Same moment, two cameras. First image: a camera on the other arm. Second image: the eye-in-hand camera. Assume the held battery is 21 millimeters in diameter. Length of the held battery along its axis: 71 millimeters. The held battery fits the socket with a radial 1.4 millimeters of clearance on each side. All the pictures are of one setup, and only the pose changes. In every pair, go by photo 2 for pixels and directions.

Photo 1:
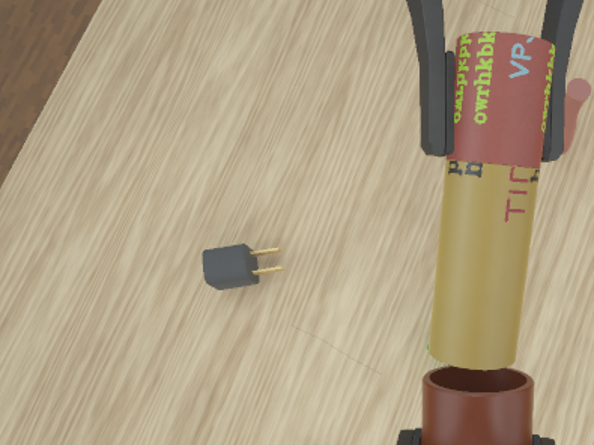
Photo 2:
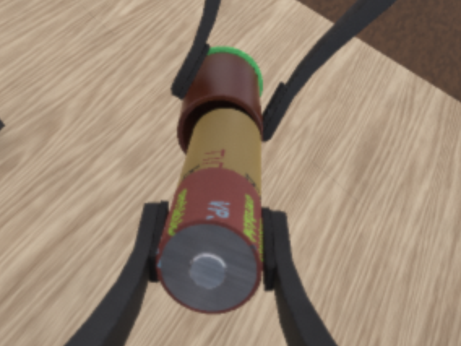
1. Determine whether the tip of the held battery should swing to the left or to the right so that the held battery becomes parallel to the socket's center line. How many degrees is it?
2.2 degrees left

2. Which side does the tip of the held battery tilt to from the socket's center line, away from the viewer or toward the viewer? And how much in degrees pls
6.5 degrees away

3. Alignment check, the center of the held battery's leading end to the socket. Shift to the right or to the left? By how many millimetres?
2.2 mm left
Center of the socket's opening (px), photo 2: (219, 134)

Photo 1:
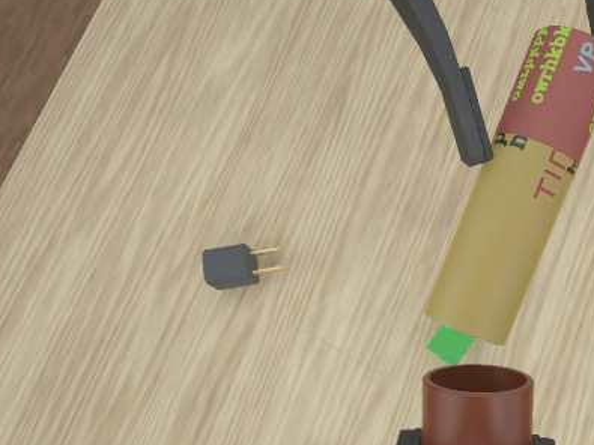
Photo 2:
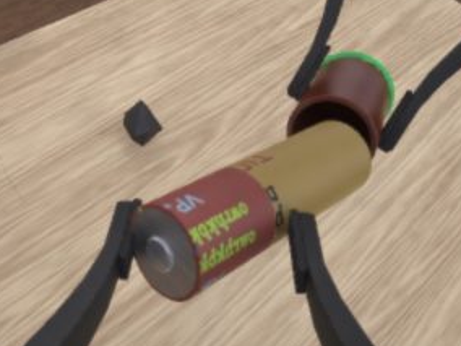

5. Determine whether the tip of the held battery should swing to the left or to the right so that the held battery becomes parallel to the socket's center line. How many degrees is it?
21.0 degrees left

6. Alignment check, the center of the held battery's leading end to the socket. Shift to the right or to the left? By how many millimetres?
3.9 mm left
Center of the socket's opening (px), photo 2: (330, 137)

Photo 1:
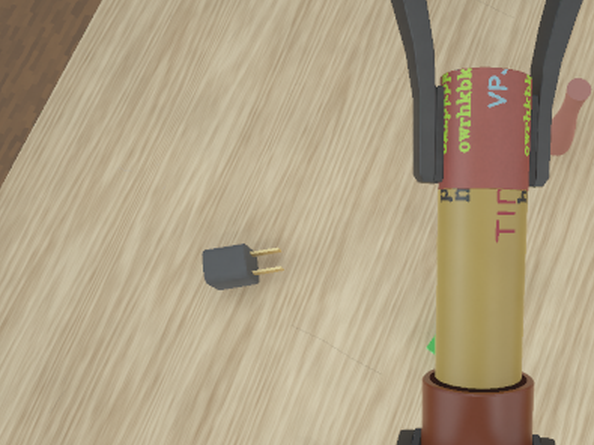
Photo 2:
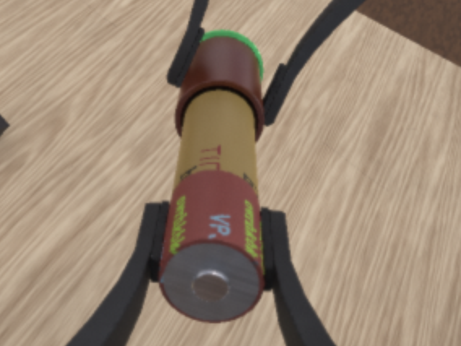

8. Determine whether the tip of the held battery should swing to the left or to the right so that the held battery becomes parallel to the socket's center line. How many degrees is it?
0.0 degrees

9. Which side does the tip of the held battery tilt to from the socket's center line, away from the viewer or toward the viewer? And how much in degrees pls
0.0 degrees

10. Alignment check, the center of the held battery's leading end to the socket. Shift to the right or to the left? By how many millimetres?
0.0 mm
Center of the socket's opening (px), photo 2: (219, 121)

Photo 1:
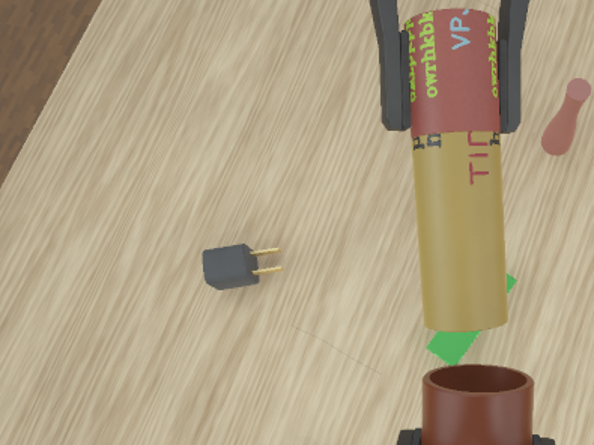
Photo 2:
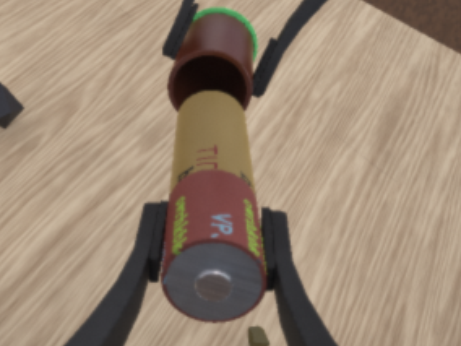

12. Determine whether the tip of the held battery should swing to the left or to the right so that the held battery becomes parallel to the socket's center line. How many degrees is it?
4.7 degrees right

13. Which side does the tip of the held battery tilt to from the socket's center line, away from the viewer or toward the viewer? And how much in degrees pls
1.0 degrees away

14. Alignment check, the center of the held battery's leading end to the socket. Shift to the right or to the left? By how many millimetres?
2.3 mm left
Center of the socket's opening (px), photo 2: (209, 89)
